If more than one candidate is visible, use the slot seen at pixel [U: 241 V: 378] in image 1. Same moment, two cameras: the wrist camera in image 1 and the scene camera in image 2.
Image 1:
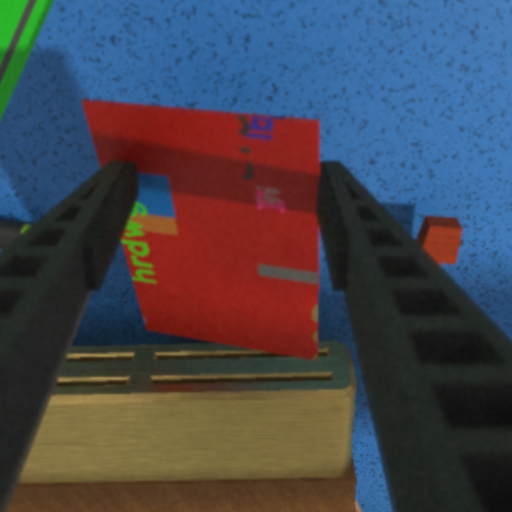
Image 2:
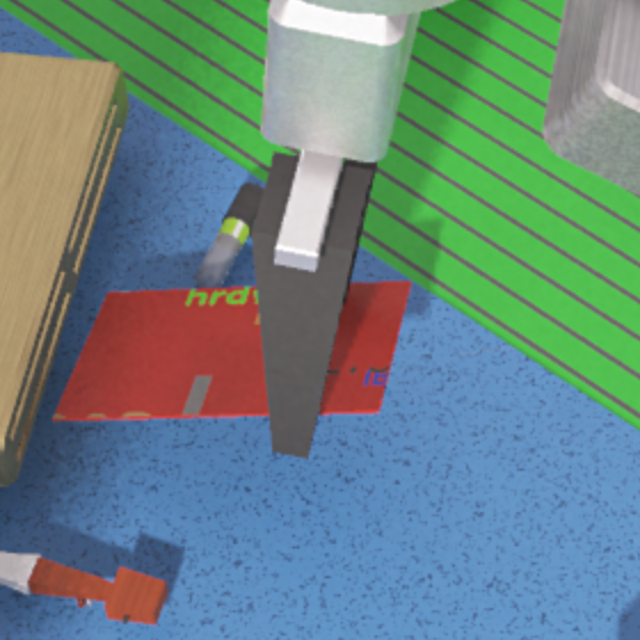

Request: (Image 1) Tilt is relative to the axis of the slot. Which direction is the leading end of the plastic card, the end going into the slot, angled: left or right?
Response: right
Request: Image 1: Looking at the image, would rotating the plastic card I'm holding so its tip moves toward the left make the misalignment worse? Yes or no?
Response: No
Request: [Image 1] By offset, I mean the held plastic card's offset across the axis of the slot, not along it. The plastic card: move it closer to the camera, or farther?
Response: Closer
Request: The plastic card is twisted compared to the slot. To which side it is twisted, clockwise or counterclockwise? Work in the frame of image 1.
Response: Clockwise
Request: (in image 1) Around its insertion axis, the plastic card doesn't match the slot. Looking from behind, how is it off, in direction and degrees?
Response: Clockwise by 14.6°
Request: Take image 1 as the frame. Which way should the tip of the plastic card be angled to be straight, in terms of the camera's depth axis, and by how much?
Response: Toward the camera, 9.5°
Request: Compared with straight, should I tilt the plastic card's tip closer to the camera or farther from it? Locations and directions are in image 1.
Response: Closer to the camera.
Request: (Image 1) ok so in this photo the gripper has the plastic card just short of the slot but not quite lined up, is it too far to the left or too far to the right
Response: too far to the left
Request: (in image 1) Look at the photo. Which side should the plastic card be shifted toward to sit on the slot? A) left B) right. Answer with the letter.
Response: B
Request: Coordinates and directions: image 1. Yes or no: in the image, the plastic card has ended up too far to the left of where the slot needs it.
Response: Yes
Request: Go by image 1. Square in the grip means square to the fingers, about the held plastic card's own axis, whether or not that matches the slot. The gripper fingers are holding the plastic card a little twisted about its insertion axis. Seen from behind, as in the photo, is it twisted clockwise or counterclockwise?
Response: Clockwise
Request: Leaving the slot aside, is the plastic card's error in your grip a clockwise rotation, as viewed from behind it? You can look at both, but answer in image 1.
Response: Yes
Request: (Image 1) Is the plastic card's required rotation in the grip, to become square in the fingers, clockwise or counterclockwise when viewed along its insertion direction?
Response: Counterclockwise
